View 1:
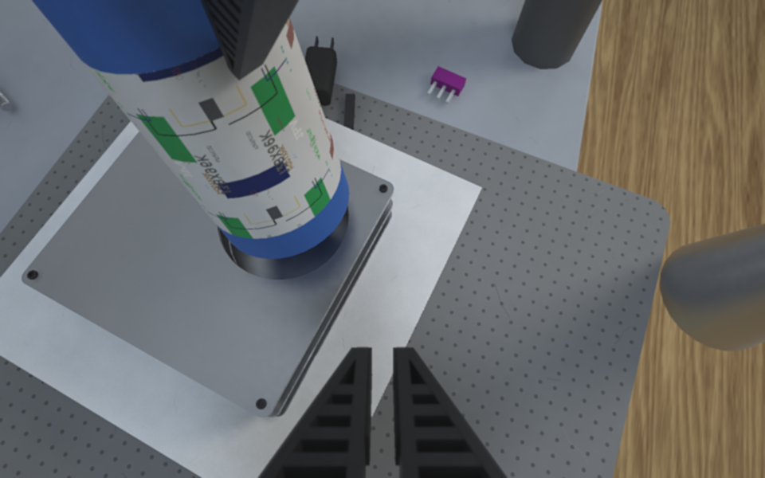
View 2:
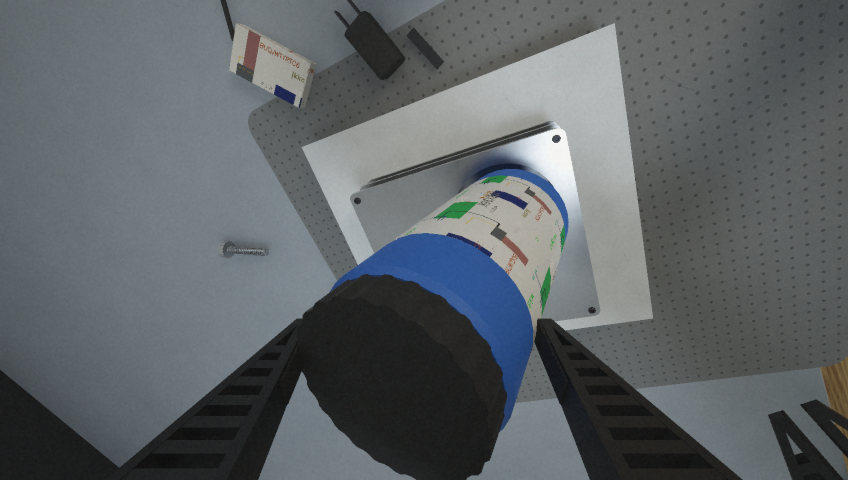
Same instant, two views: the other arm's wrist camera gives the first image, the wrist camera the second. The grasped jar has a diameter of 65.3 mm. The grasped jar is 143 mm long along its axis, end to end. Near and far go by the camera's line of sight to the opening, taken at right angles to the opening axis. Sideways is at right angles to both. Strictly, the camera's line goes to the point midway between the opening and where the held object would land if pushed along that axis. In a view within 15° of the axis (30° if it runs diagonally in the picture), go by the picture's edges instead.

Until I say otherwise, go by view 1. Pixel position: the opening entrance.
[283, 216]

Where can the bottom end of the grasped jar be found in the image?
[286, 204]

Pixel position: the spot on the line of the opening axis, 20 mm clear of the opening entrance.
[275, 200]

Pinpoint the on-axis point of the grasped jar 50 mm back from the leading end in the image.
[246, 132]

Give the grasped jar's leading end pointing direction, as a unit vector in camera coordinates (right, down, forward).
[0.16, 0.53, 0.83]

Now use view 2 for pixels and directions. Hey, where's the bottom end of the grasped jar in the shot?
[511, 221]

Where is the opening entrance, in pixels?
[505, 216]

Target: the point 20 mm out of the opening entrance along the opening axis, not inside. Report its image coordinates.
[505, 228]

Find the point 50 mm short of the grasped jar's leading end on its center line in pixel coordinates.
[486, 254]

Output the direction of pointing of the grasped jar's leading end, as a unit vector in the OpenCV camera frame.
[0.46, -0.38, 0.81]

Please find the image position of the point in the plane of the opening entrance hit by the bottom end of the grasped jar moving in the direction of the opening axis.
[510, 212]

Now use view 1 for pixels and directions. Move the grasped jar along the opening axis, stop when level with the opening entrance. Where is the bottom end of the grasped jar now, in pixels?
[292, 217]

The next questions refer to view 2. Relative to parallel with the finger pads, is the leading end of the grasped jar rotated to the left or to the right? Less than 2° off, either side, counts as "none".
right

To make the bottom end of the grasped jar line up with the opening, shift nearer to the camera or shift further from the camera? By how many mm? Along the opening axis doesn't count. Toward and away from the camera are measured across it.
further, 2.7 mm

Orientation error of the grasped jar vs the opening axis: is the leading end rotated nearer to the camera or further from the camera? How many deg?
further, 3°

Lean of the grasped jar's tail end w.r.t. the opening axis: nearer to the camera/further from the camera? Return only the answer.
nearer

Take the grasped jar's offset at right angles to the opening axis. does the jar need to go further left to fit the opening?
yes

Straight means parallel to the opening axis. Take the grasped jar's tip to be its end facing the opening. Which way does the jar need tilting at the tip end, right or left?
Left

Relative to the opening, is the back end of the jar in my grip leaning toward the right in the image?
No

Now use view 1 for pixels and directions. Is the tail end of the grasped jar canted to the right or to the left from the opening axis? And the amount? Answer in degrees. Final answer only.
left, 4°

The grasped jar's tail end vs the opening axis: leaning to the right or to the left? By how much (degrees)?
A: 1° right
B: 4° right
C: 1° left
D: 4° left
D

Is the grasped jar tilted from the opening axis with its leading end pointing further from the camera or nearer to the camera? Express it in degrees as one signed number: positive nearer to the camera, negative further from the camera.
15

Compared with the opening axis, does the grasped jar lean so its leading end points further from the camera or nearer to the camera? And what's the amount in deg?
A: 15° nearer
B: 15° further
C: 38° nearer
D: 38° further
A
